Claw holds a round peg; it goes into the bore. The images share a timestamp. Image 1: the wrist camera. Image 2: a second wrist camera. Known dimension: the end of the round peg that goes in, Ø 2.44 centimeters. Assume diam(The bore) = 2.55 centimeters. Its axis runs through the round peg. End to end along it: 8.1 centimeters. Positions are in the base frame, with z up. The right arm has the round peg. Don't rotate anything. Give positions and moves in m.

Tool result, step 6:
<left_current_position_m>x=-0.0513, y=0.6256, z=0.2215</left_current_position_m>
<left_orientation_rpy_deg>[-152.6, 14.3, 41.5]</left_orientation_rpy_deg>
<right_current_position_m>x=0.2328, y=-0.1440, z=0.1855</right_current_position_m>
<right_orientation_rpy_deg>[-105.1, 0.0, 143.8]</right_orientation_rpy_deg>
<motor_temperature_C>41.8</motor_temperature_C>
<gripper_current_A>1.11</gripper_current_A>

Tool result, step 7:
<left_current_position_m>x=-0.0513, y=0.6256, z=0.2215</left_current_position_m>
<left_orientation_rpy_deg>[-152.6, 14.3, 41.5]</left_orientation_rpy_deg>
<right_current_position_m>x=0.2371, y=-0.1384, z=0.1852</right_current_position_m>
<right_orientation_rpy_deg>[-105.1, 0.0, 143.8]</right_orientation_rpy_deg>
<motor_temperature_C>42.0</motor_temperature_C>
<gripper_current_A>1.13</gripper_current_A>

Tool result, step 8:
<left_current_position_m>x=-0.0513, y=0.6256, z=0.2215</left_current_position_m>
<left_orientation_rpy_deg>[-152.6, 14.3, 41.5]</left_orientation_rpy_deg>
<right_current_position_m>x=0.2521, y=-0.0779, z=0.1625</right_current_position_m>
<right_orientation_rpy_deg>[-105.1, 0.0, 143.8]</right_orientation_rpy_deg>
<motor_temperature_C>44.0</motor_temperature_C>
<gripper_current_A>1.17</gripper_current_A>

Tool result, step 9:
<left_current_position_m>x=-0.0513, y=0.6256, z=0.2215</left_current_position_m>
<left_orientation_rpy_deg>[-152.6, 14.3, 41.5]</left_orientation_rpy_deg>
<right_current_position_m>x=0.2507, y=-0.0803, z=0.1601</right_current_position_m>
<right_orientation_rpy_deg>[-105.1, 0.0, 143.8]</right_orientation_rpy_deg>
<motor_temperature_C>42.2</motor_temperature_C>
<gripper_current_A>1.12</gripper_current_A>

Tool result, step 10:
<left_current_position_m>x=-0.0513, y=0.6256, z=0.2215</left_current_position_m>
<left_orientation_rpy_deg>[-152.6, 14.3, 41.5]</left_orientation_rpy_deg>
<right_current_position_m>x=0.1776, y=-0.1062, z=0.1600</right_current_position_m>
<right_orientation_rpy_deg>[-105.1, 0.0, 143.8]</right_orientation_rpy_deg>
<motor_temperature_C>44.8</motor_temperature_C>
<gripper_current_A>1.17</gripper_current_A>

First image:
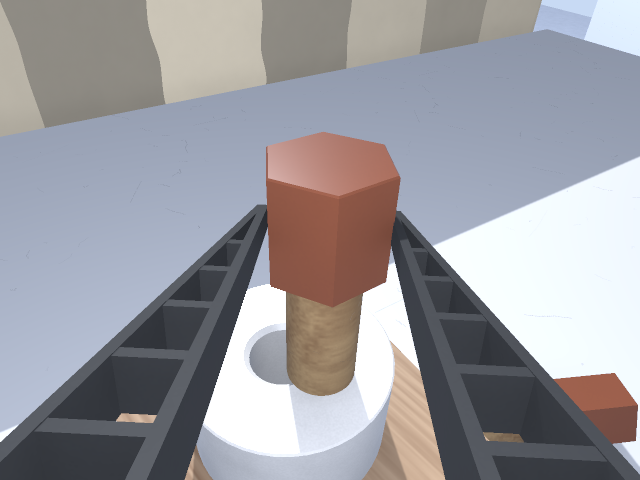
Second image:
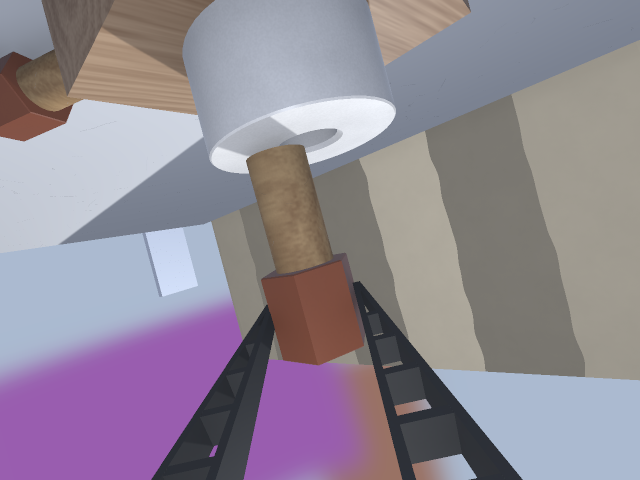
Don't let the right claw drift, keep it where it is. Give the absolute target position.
x=0.1776, y=-0.1062, z=0.1600
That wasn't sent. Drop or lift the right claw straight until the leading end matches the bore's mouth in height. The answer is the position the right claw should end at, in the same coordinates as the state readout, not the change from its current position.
x=0.1776, y=-0.1062, z=0.1567
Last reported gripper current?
1.17 A
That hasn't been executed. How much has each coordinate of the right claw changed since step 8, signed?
x=-0.0745, y=-0.0283, z=-0.0025
